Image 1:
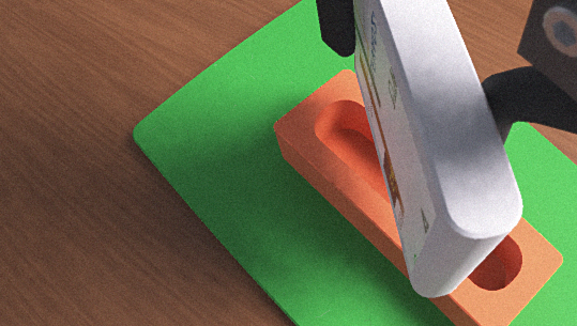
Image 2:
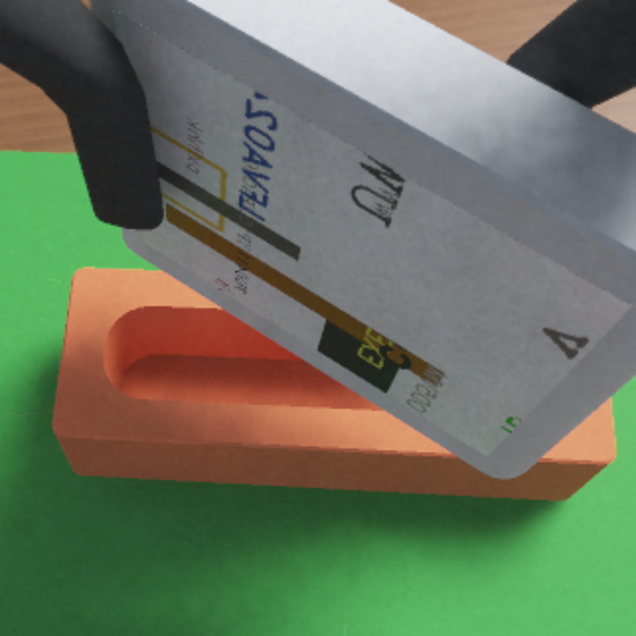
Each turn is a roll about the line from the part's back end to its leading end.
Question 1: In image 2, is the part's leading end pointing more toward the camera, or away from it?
away
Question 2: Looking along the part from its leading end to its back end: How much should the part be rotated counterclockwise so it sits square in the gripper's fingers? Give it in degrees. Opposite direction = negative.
-30
